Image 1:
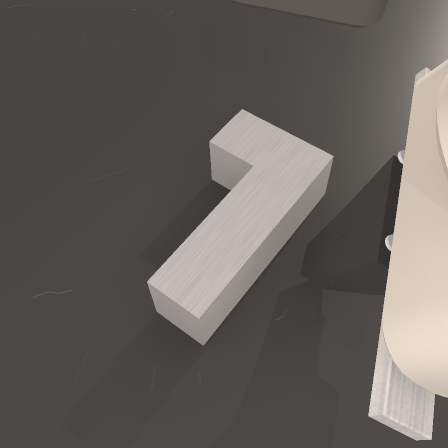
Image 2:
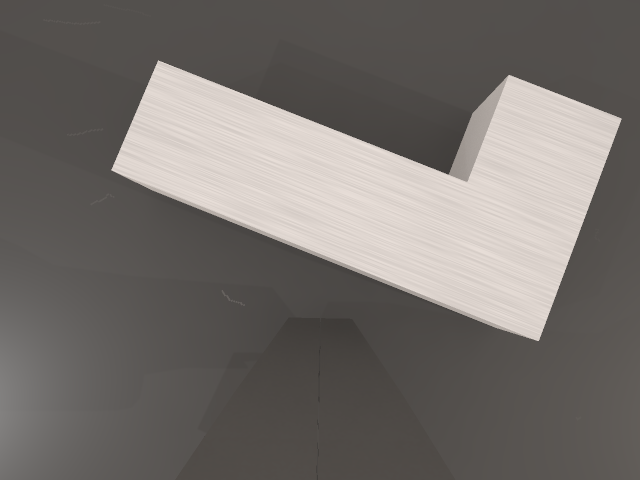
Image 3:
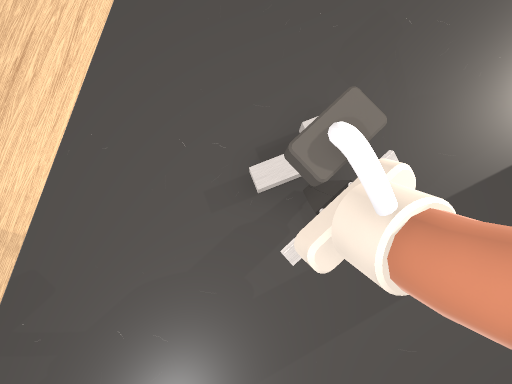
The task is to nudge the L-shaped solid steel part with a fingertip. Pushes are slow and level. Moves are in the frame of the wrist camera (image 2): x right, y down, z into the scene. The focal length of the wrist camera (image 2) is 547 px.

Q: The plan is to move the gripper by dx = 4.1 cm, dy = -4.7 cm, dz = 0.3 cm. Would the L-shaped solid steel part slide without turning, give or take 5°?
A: No.
